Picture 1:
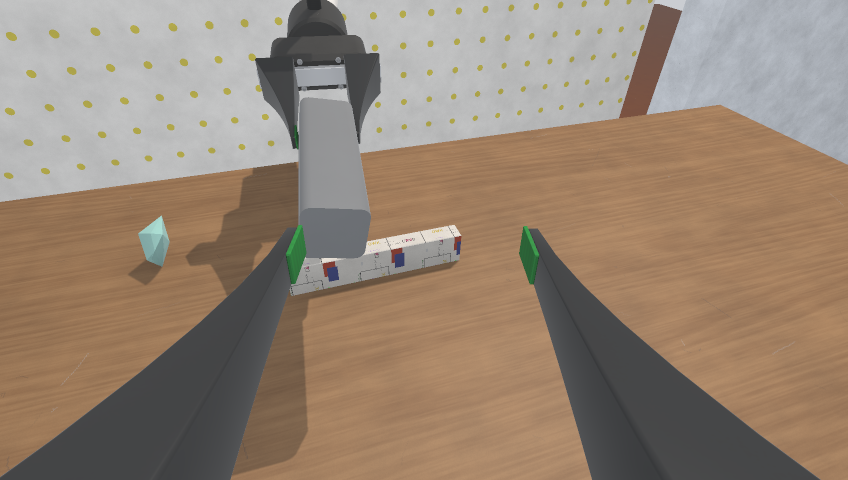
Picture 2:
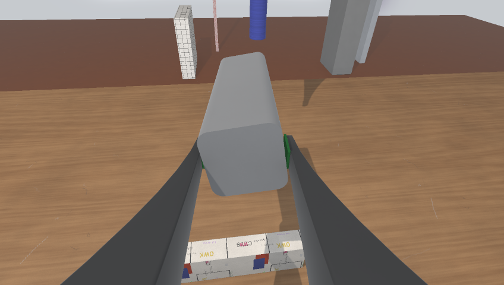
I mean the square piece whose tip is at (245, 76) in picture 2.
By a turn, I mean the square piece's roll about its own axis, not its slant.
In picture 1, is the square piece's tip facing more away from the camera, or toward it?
Toward
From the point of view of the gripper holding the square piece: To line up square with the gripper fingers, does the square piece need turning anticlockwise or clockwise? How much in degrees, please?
Clockwise, 10°
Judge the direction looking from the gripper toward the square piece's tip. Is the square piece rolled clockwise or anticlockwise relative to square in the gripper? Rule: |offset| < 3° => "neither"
Anticlockwise
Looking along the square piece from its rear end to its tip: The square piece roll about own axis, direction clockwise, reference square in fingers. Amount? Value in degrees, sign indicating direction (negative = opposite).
-10
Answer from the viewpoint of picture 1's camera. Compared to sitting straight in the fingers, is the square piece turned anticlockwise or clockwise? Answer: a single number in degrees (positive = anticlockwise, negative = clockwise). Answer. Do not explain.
-10
